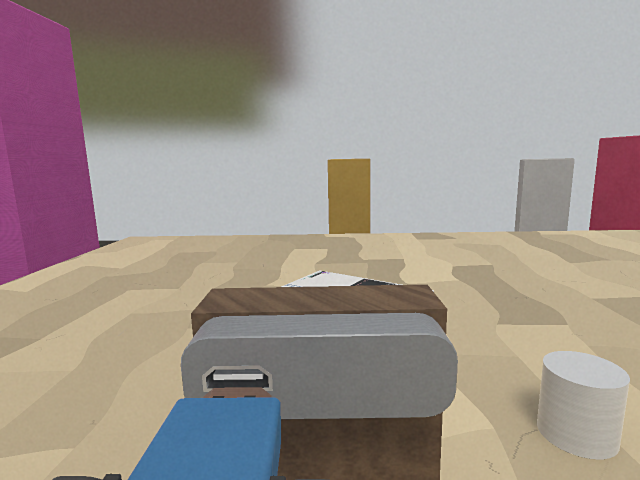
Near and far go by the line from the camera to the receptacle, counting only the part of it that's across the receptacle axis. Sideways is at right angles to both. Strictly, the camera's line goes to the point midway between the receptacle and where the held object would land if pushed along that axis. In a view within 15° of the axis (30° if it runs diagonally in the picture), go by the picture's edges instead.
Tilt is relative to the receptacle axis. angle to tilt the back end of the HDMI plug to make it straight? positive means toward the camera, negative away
-5°
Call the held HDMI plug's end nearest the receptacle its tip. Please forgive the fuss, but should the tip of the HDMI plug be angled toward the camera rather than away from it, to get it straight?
Yes
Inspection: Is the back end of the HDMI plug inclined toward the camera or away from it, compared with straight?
The back end is inclined 5° toward the camera.
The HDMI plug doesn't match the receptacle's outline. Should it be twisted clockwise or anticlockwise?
anticlockwise
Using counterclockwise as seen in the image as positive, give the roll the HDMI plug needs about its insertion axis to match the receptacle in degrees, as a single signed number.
2
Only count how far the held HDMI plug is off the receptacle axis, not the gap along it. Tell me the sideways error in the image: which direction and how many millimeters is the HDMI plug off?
Right, 2 mm
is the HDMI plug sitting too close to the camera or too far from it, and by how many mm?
too close to the camera, 1 mm
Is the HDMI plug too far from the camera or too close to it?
Too close to the camera, by 1 mm.
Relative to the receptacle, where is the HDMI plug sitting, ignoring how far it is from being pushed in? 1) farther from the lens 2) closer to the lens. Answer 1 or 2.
2
